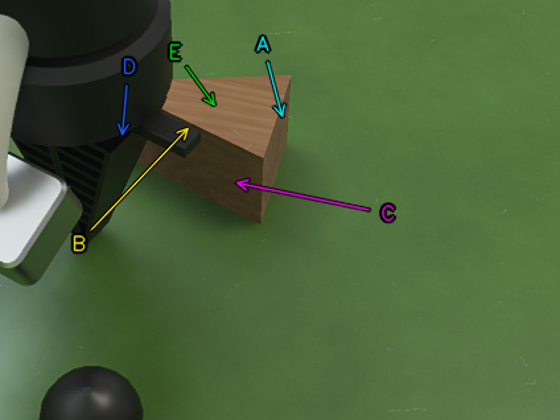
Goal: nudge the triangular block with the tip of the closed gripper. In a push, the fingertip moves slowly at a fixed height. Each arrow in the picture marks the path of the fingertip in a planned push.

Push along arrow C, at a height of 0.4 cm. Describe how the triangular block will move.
It slides, and turns clockwise by about 20° (seen from above).
